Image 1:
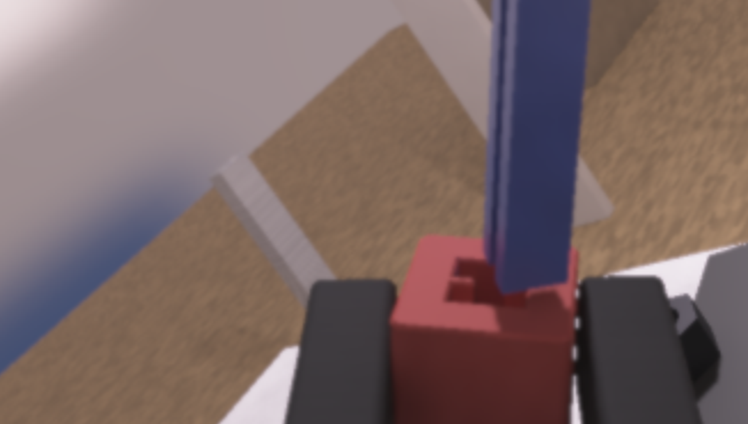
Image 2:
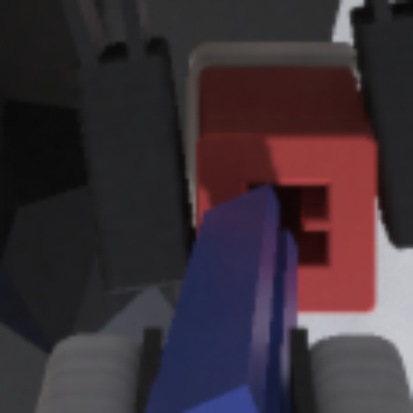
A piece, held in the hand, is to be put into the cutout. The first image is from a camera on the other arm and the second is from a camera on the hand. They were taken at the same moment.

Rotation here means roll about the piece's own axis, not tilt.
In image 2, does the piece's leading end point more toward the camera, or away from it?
Away
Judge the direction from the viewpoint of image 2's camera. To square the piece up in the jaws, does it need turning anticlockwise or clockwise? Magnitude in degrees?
Clockwise, 23°
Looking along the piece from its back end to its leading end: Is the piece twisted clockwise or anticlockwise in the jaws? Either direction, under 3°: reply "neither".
Anticlockwise
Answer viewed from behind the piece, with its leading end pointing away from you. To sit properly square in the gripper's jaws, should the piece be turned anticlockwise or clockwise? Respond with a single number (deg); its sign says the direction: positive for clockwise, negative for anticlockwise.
23
